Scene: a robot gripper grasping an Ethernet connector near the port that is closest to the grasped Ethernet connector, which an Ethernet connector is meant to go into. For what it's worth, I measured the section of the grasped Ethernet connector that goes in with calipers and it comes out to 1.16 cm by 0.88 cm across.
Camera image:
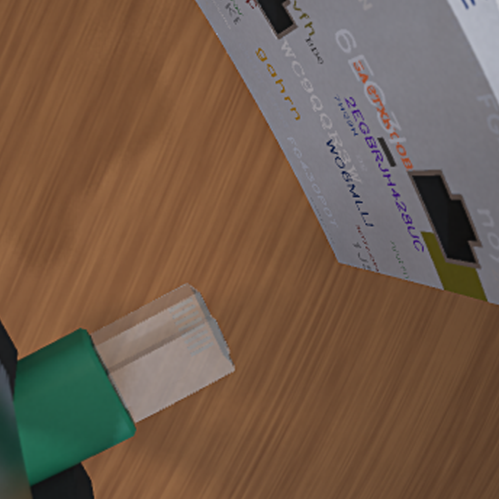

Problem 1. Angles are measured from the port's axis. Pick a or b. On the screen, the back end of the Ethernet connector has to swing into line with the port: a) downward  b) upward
a
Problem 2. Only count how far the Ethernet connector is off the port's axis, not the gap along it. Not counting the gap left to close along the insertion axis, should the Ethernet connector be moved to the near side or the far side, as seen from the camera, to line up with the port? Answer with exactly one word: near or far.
near
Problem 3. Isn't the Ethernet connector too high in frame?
Yes
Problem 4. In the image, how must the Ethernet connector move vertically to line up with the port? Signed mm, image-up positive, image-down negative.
-4.4 mm
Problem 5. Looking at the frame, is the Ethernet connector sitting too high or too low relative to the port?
Too high
